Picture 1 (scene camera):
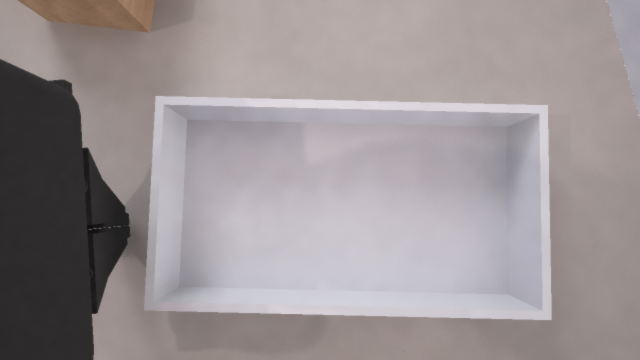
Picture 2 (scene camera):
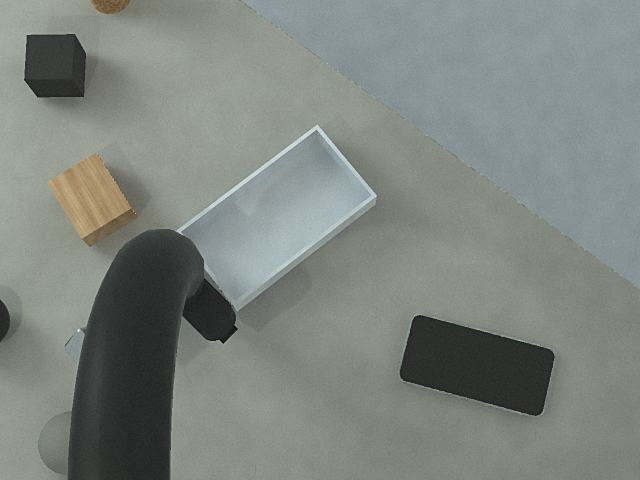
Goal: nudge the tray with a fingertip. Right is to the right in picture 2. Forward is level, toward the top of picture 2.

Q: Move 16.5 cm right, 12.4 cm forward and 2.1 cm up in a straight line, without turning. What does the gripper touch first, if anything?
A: The tray
